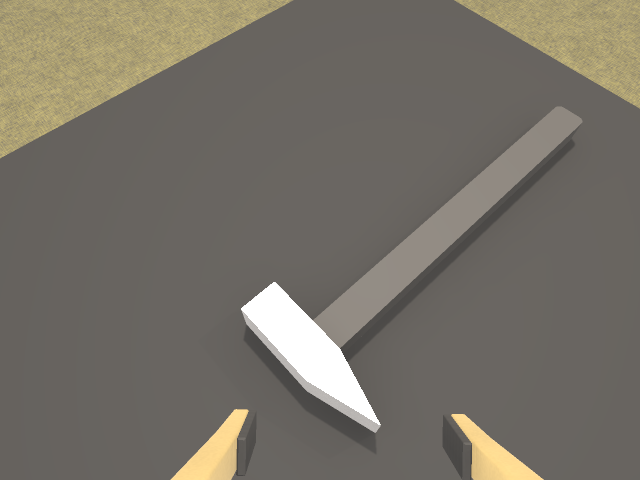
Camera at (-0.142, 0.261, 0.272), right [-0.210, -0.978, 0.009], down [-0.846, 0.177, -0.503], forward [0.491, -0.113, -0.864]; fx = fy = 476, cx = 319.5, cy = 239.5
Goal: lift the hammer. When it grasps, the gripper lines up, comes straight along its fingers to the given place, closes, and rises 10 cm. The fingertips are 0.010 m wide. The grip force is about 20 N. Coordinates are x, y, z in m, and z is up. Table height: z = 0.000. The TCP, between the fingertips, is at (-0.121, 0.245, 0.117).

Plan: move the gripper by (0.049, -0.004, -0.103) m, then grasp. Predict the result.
It's held firmly, and lifts cleanly.
